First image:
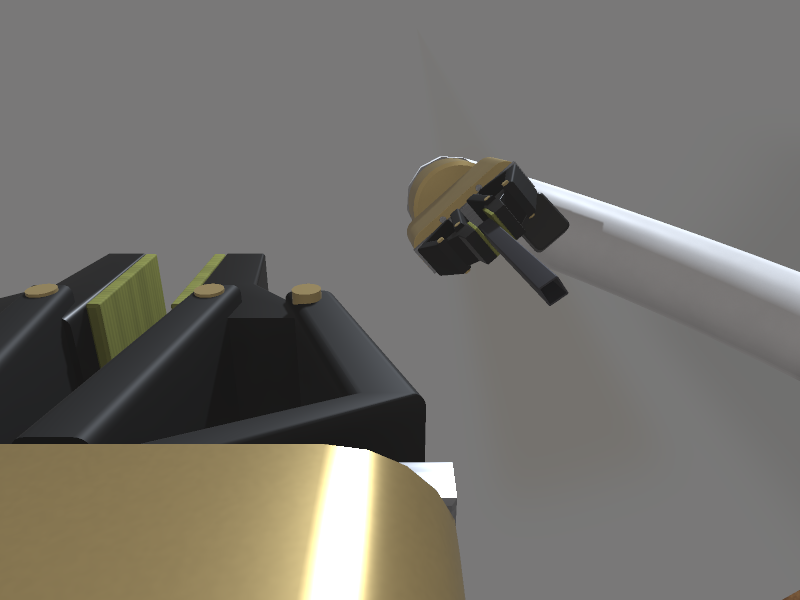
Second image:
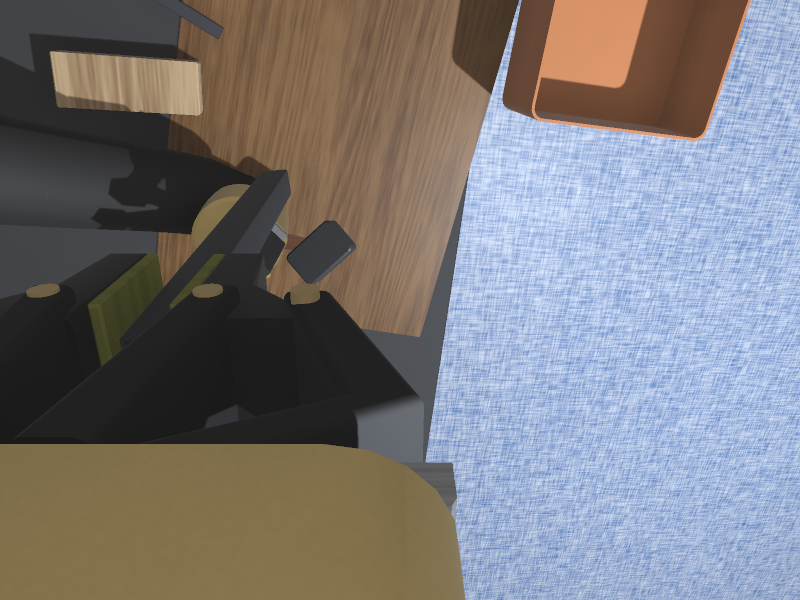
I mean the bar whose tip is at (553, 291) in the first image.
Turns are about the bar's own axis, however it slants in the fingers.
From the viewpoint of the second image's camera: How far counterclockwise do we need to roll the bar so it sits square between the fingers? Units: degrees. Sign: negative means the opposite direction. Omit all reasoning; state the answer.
-5
